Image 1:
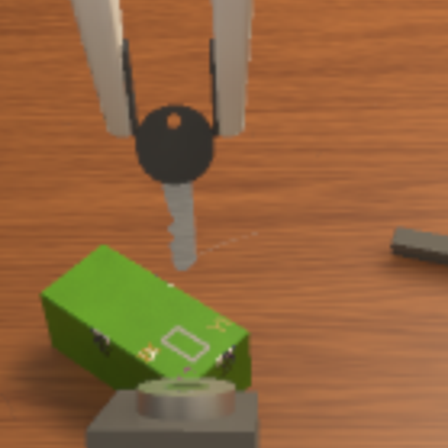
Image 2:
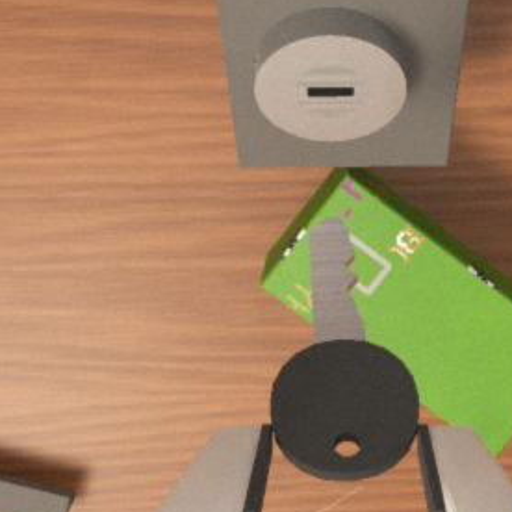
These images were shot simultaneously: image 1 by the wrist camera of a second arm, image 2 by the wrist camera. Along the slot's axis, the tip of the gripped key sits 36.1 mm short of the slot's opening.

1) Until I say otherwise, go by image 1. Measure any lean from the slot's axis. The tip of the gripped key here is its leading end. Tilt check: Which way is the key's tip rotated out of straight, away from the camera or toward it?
The tip is rotated 2° away from the camera.

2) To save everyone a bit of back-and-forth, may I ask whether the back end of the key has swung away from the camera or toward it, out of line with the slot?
Toward

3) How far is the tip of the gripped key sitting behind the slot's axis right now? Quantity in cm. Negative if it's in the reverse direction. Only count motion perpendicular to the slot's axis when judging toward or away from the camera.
-0.62

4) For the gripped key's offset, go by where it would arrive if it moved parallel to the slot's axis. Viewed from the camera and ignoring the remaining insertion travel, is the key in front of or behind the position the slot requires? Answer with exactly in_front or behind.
in_front

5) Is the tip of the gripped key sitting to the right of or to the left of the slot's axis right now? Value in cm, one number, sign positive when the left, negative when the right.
0.07

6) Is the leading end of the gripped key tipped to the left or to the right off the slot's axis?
right

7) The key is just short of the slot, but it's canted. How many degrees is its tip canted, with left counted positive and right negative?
-3°

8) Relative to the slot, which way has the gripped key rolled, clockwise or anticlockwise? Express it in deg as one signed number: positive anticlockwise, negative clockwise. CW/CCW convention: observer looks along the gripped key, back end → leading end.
0
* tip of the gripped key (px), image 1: (182, 270)
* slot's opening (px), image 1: (186, 386)
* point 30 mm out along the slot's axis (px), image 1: (185, 289)
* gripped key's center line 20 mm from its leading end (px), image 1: (178, 202)
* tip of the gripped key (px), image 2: (332, 220)
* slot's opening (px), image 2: (330, 91)
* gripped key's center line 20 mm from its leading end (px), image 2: (338, 316)
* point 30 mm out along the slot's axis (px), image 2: (331, 213)
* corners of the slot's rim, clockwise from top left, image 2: (307, 86), (353, 86), (353, 96), (307, 97)
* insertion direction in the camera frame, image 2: [-0.02, -0.85, 0.53]
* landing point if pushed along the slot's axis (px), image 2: (331, 69)
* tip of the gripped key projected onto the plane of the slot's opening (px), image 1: (184, 390)
